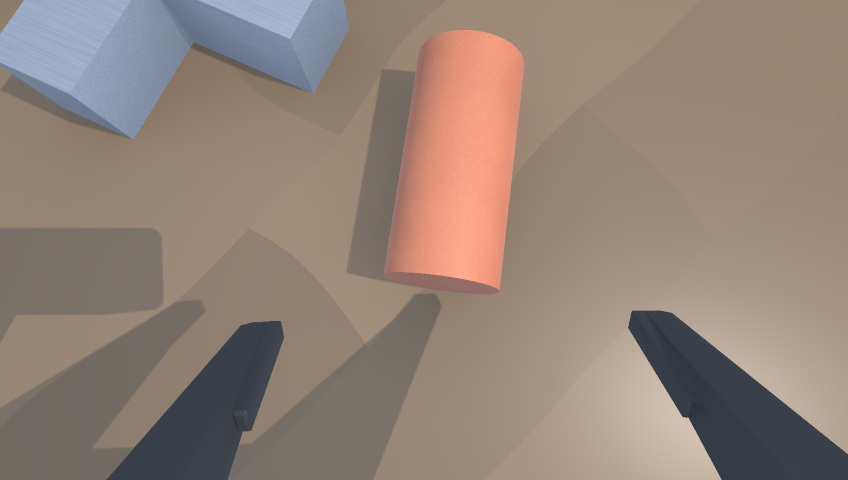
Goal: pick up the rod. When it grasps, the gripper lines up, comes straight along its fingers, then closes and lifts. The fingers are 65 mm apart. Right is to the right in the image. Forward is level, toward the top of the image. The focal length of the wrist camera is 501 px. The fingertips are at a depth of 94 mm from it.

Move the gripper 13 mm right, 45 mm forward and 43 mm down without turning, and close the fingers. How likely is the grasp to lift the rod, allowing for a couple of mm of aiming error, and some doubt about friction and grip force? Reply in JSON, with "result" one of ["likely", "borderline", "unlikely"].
{"result": "borderline"}
